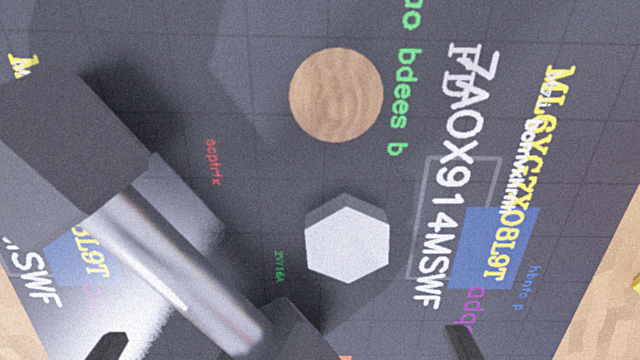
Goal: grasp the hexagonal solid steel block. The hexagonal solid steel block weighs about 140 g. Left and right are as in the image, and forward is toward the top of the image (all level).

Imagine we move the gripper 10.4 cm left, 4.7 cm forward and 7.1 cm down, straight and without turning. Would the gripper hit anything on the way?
Yes.
